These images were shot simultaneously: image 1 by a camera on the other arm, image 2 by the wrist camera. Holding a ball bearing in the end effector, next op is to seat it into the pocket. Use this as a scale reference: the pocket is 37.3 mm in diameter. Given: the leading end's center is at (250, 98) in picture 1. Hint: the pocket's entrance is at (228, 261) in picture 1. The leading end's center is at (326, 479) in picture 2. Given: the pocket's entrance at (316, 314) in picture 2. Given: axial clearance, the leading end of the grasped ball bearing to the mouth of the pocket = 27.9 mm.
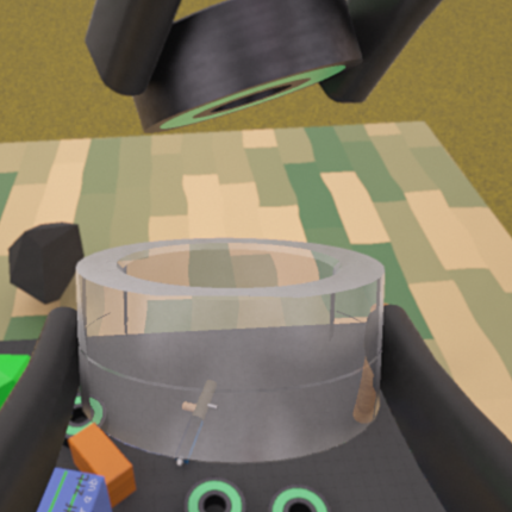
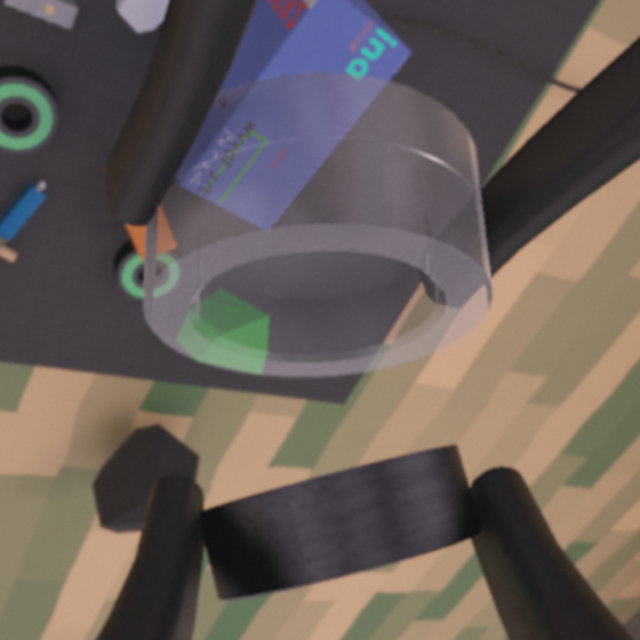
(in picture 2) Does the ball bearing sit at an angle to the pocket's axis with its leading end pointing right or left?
Left
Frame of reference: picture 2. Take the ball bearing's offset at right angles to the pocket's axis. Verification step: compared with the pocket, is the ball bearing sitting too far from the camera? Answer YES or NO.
NO
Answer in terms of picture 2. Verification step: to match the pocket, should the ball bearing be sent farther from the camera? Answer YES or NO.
YES
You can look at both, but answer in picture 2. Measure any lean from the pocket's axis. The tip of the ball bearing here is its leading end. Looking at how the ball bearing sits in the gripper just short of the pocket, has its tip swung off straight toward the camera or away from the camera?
Its tip has swung 12° toward the camera.
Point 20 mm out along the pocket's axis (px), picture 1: (228, 147)
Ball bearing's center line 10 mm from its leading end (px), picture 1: (232, 38)
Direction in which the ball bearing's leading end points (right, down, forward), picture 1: [0.30, 0.95, 0.09]
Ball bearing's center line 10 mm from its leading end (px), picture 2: (346, 552)
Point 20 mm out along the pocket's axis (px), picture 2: (321, 438)
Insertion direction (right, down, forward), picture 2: [-0.02, -0.94, 0.35]
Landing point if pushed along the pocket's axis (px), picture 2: (319, 295)
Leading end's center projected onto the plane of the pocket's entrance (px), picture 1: (249, 268)
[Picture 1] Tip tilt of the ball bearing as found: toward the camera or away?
As found, the tip is tilted 2° toward the camera.
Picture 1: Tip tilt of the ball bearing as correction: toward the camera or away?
As correction, the tip should be tilted 2° away from the camera.
